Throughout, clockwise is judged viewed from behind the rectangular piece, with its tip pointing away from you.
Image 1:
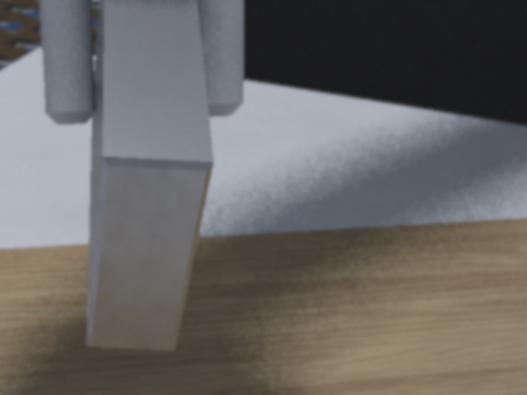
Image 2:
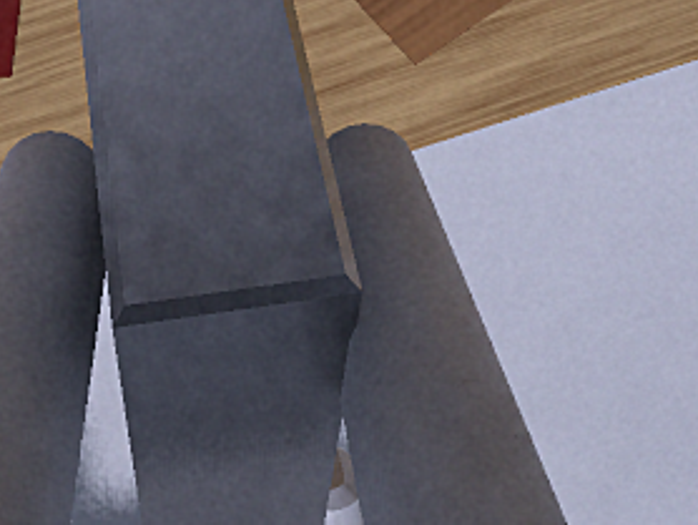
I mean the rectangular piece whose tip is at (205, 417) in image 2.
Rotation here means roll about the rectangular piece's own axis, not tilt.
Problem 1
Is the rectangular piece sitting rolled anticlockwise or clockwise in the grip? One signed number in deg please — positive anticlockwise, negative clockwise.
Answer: +7
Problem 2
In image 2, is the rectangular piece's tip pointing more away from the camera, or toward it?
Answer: away
